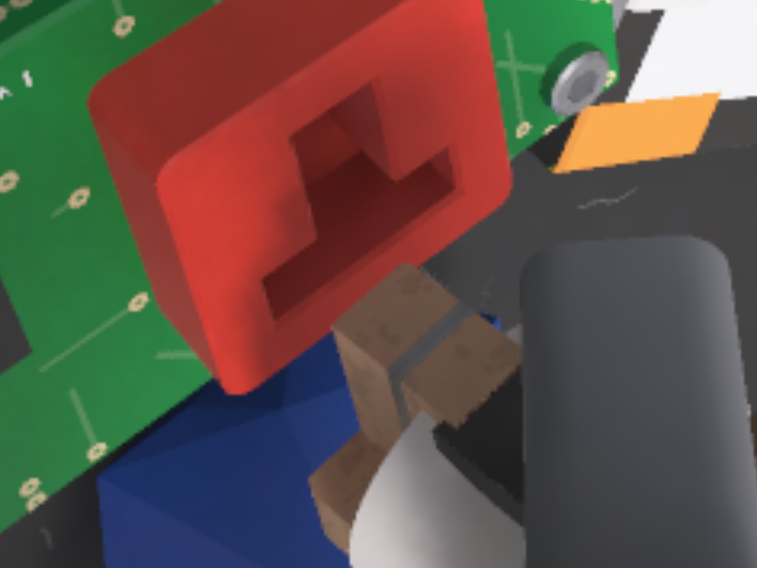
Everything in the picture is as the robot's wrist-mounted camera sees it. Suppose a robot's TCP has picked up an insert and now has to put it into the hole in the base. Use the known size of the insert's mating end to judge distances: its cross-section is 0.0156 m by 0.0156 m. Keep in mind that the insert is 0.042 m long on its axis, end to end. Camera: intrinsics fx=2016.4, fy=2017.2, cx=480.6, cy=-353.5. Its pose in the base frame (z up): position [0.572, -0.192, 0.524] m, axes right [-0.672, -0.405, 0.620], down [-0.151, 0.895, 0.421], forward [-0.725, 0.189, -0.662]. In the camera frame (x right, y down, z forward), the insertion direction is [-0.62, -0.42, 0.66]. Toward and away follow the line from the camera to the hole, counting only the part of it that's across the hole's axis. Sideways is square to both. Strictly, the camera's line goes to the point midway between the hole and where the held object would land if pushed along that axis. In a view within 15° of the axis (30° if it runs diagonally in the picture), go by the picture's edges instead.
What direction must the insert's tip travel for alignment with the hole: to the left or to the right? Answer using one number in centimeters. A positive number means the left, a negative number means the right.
-0.63

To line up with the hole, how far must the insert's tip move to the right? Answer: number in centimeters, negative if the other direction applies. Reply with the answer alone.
0.63

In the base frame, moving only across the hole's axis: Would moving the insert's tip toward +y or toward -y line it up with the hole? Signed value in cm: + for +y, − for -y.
-0.53

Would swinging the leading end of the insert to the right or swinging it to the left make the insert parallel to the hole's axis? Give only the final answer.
Right

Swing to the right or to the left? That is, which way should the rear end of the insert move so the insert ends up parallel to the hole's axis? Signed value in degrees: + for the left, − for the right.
7

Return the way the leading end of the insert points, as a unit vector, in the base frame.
[0.05, 0.12, -0.99]

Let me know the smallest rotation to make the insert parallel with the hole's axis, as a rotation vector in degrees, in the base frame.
[-7, 3, 0]

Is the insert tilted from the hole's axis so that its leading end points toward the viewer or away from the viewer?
Away

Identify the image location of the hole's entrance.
[353, 186]

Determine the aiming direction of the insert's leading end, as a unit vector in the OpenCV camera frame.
[-0.70, -0.31, 0.64]

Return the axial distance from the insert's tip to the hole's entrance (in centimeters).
1.15 cm

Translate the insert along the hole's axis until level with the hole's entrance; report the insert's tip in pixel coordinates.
[285, 255]

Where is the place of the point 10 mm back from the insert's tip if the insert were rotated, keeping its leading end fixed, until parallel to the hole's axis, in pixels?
[485, 479]

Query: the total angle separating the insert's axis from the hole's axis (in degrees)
8°
